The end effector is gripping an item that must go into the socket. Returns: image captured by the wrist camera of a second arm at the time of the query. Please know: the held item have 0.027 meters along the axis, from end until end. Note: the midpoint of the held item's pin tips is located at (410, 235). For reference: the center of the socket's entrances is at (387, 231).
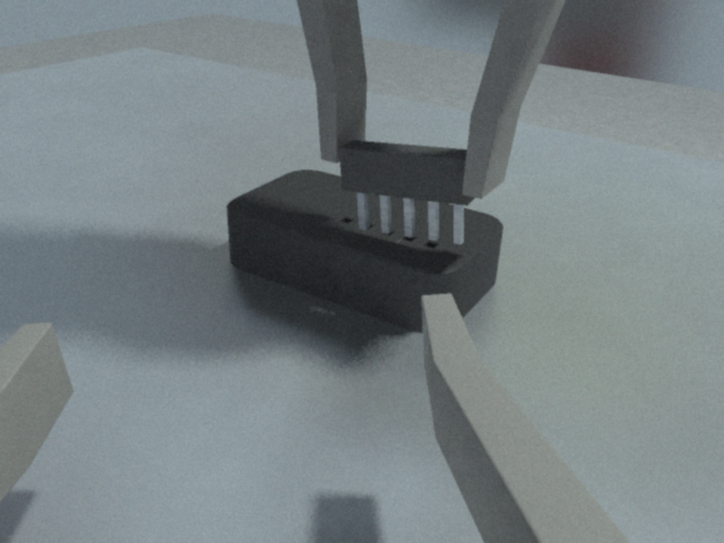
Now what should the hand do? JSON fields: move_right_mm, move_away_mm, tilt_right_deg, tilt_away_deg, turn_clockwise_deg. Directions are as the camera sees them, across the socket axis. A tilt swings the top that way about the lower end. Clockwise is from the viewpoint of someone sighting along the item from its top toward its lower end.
{"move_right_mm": -7.4, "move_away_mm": 11.7, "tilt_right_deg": 5, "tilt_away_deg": -2, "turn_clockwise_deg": 4}
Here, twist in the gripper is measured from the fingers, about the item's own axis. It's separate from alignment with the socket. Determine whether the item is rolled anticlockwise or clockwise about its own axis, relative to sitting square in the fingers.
Anticlockwise
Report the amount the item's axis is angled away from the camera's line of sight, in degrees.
67 degrees
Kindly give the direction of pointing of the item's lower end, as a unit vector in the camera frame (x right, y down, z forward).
[0.06, 0.90, 0.43]
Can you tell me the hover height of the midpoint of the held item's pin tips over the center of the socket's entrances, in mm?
4.6 mm
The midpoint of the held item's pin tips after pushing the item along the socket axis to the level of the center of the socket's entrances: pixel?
(409, 248)
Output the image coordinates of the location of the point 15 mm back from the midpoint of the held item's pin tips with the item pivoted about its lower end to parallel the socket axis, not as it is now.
(413, 190)
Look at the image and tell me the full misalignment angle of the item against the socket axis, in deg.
6 degrees
